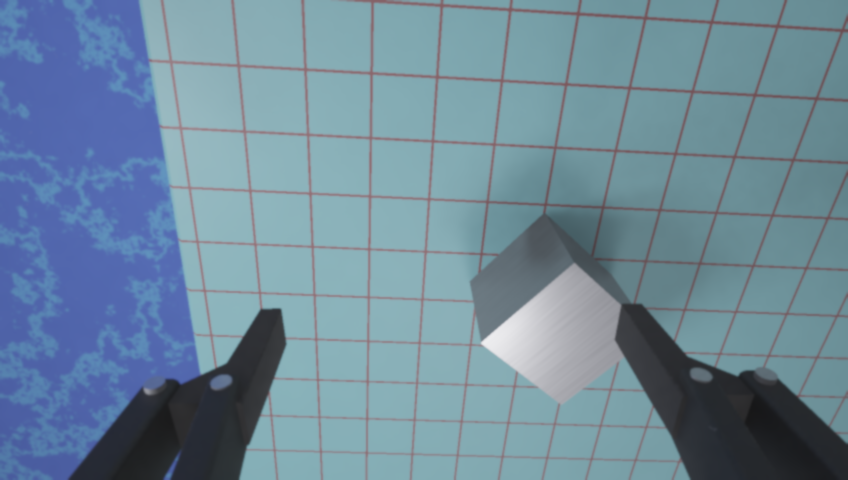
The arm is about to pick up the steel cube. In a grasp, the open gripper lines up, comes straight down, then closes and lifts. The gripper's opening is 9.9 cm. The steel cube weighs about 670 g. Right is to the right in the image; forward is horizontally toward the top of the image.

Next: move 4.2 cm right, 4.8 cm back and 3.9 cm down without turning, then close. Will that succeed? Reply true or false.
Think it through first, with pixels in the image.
Open fingertips: [424, 369] and [667, 365]
Their height above the table: 3.0 cm
Way in: clear.
The fingers overlap it by 1.4 cm from their tips.
They meet a corner or a slope.
That's too steep for friction to hold.
Answer: false

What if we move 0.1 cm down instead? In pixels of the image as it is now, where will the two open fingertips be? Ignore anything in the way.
[284, 325] and [616, 321]

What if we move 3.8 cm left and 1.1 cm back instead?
[161, 357] and [486, 353]

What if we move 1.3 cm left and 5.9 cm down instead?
[284, 240] and [532, 238]

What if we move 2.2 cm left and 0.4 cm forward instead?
[206, 316] and [545, 312]

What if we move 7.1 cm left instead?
[41, 329] and [379, 324]

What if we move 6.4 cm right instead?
[501, 324] and [831, 320]
